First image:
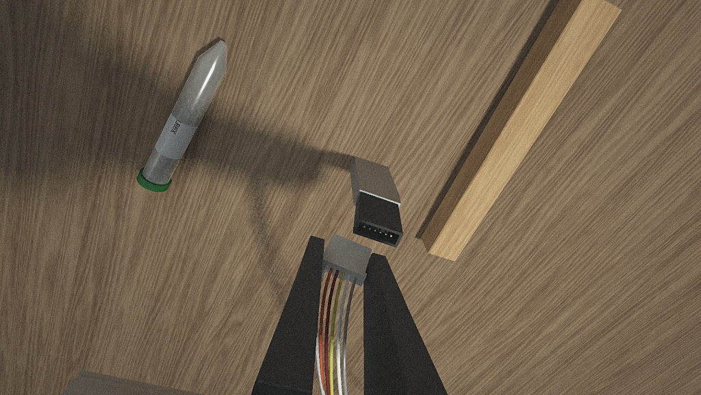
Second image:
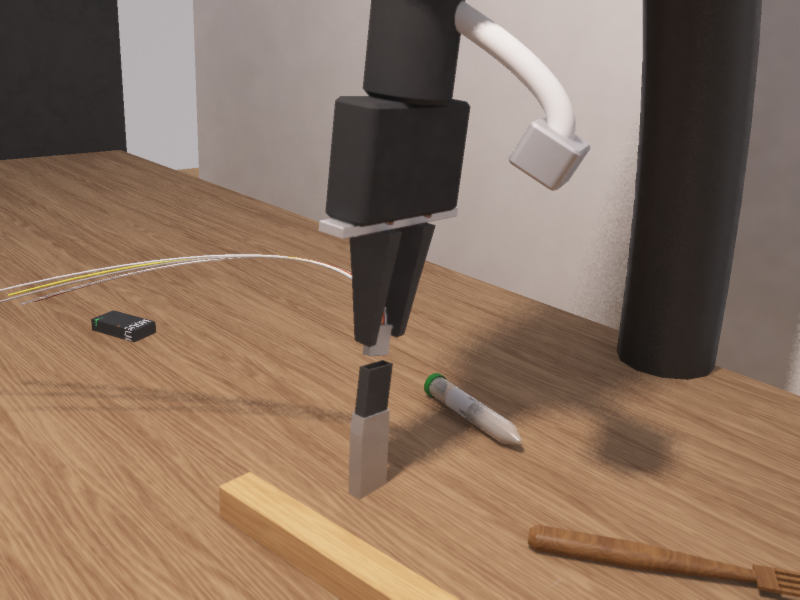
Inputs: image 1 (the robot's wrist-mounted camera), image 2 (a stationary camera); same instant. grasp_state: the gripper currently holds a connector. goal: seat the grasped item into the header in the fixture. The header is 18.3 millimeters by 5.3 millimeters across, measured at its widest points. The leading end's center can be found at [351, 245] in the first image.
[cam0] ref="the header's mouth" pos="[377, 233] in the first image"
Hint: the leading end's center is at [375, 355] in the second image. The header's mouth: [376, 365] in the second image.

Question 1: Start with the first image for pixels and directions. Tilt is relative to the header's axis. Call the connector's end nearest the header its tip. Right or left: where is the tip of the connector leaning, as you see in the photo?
right

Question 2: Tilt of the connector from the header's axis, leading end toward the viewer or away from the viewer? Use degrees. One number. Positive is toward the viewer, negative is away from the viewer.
3

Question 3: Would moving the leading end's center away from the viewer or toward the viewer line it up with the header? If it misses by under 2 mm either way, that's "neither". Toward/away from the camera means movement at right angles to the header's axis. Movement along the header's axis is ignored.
Toward

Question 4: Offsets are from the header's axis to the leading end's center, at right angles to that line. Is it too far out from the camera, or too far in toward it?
Too far out from the camera, 5.6 mm.
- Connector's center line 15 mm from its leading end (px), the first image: [342, 267]
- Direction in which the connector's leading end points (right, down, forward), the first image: [0.23, -0.46, 0.86]
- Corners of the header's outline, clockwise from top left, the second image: [362, 366], [383, 360], [390, 363], [369, 369]
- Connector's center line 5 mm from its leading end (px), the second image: [376, 346]
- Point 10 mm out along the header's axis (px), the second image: [378, 348]
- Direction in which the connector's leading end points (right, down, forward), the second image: [-0.12, 0.99, 0.07]
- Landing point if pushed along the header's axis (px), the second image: [375, 357]
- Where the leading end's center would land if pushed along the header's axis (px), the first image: [351, 243]
